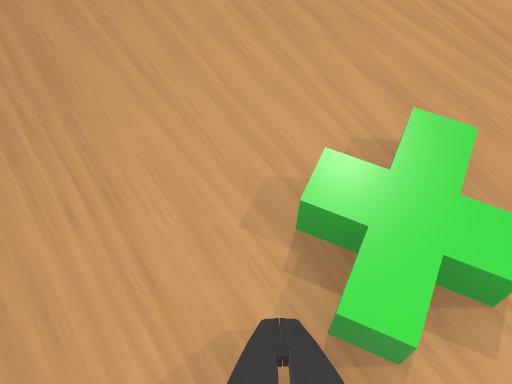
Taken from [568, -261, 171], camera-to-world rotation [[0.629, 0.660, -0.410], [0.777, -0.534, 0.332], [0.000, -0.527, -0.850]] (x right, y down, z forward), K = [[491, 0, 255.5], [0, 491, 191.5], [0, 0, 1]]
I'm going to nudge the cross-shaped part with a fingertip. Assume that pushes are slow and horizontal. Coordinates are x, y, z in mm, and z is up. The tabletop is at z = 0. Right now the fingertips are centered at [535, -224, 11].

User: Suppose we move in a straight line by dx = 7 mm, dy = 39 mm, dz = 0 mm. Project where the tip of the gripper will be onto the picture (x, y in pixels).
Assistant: [376, 270]

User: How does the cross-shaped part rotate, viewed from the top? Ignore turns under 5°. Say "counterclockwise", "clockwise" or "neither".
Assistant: counterclockwise
